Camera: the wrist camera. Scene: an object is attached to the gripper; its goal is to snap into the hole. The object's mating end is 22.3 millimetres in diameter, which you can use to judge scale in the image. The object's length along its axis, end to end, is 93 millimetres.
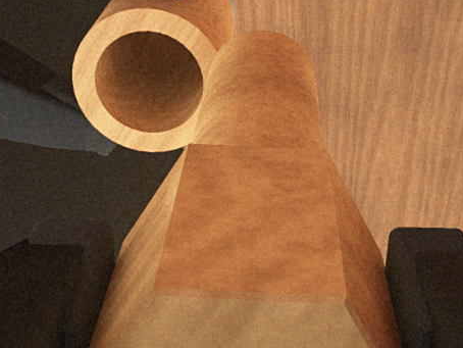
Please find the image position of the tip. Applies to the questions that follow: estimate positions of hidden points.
(261, 81)
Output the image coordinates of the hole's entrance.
(149, 83)
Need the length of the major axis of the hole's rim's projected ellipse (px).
110 px
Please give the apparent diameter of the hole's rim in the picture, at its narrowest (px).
100 px
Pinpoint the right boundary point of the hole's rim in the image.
(202, 94)
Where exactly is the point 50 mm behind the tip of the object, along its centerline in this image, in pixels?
(255, 200)
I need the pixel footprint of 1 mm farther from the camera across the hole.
4.4
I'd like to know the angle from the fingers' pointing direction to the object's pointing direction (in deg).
1 degree
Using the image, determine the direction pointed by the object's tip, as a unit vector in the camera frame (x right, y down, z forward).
[-0.01, -0.44, 0.90]
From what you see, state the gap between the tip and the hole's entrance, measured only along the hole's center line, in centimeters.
0.09 cm
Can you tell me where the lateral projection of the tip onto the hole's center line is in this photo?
(148, 84)
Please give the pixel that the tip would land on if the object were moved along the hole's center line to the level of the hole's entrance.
(261, 80)
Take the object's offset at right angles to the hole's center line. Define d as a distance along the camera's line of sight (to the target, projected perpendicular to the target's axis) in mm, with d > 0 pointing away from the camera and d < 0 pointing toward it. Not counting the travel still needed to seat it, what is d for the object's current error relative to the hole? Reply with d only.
-6.0
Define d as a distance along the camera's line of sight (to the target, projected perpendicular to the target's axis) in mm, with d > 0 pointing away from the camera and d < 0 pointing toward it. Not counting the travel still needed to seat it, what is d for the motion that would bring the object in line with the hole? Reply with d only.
6.0
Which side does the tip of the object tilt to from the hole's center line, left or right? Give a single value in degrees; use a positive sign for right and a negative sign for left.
+1
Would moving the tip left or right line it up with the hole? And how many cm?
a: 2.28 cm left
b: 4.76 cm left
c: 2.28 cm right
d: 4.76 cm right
a
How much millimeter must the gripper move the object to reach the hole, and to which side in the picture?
22.8 mm to the left
